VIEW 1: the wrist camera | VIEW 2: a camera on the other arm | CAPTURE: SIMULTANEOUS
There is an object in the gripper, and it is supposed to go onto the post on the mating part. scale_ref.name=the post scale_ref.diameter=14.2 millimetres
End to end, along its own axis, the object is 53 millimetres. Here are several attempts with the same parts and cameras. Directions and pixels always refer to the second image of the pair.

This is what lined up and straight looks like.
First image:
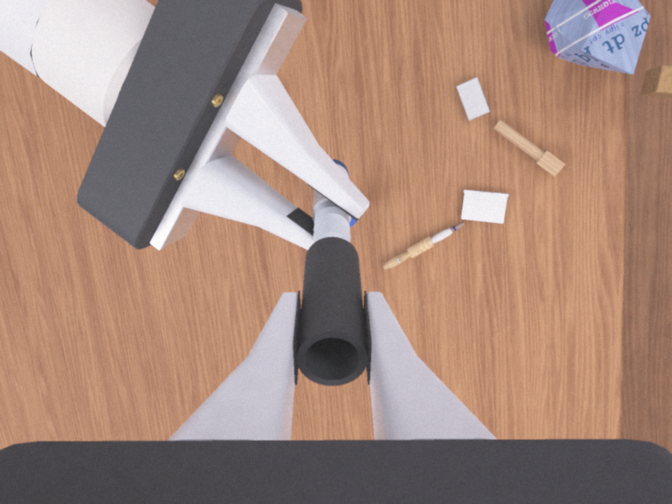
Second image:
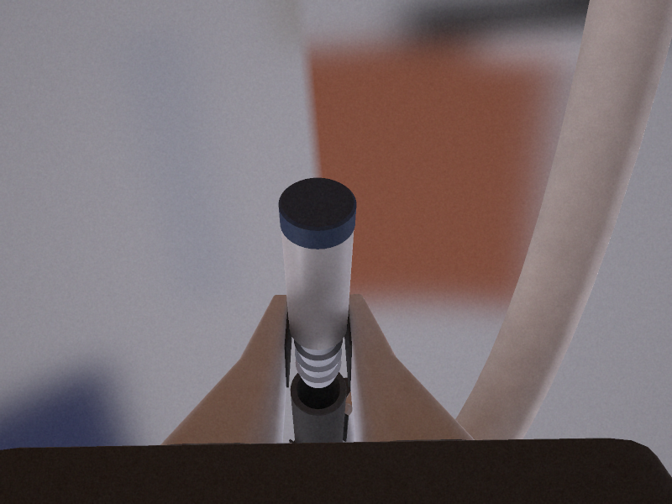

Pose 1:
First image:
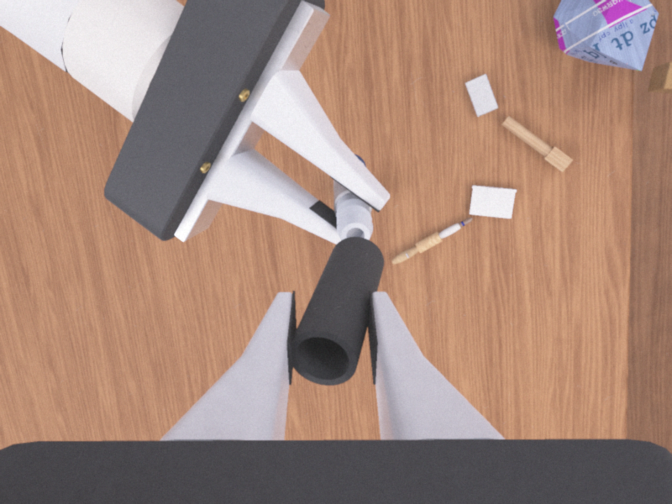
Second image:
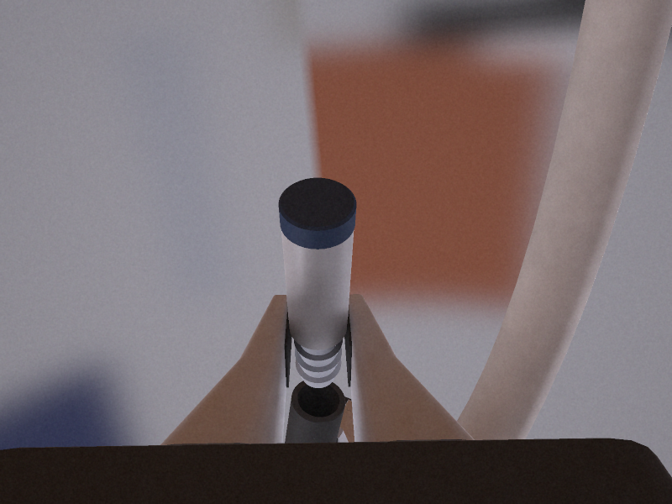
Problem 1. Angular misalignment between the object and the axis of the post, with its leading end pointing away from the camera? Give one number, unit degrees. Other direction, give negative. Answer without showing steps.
11
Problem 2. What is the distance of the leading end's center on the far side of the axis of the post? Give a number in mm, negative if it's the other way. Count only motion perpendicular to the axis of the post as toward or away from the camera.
0
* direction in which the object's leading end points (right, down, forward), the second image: [0.14, -0.79, -0.60]

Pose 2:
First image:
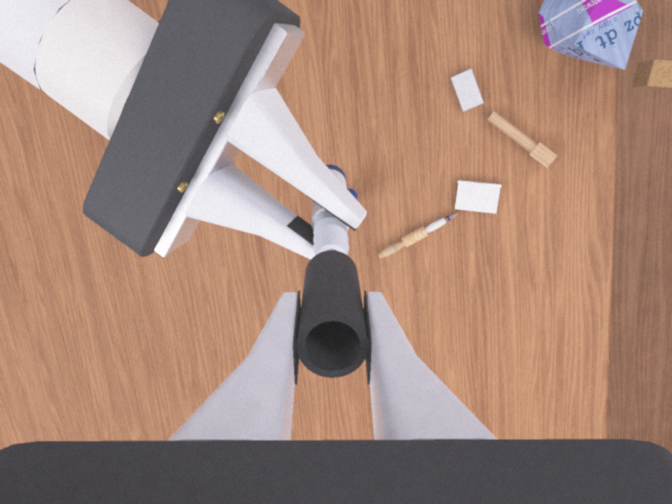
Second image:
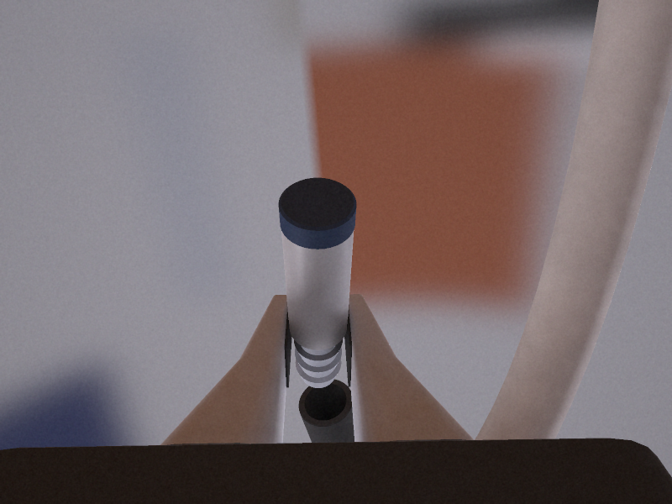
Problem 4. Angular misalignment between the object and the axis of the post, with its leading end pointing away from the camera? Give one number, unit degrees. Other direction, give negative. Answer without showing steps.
8
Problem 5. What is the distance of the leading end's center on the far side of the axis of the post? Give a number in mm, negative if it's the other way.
-2
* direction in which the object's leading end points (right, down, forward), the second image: [-0.18, -0.75, -0.64]
